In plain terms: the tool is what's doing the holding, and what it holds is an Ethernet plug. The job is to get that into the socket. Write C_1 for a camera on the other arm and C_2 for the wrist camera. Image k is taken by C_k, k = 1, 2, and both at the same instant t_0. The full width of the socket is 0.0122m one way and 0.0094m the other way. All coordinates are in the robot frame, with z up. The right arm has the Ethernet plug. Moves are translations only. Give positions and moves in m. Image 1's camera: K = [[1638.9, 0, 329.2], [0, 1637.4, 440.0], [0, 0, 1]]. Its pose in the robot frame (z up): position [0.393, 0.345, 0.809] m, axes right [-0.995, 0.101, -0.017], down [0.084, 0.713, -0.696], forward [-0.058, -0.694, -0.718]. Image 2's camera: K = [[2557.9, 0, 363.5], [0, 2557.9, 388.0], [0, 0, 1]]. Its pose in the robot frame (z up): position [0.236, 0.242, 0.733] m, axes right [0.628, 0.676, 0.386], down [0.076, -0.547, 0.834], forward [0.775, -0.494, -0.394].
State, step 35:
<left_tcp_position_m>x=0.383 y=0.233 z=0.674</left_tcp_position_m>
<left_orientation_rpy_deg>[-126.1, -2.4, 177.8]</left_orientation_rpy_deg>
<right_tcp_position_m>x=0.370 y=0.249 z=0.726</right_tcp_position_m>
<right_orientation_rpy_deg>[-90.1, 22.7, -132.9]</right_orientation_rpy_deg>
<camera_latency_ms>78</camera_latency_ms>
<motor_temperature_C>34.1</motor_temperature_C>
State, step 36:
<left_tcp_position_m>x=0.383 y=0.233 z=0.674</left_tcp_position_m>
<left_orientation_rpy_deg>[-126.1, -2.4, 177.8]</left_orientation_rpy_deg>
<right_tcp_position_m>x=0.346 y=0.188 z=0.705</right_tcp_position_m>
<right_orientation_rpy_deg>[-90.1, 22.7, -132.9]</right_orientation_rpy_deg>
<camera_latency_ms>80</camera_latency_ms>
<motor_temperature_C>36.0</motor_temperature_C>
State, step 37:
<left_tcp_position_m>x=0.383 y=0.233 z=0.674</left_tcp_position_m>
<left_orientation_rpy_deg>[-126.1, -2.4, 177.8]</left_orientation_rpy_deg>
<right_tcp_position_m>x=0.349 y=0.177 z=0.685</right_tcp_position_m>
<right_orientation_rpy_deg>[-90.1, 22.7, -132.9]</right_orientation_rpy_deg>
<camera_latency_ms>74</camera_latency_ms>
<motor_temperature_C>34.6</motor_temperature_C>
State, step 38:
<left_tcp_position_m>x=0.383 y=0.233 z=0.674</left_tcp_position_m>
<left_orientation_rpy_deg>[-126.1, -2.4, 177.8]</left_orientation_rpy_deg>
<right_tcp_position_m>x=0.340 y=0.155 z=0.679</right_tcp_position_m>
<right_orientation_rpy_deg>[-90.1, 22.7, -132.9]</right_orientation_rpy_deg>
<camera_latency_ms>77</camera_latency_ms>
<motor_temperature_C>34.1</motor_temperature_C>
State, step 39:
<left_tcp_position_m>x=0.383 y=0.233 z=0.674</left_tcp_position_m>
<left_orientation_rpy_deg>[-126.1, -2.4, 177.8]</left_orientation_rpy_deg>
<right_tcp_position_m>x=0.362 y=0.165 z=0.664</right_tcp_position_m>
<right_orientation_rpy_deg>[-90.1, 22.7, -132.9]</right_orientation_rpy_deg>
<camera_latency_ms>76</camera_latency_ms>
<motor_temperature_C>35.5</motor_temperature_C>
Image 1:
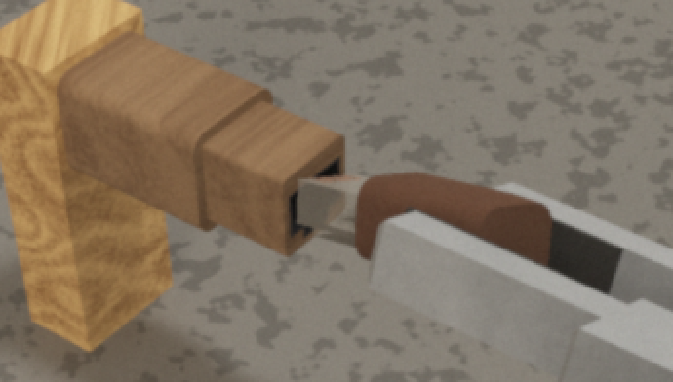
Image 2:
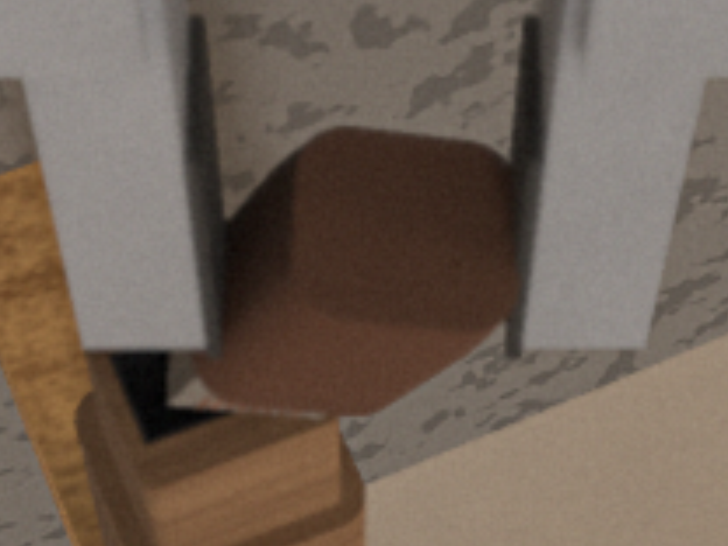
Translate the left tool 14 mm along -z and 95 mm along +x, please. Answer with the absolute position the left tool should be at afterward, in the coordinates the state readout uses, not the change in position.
x=0.478 y=0.233 z=0.660
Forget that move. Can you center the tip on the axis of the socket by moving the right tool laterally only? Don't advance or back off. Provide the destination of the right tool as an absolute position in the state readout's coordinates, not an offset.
x=0.361 y=0.163 z=0.661
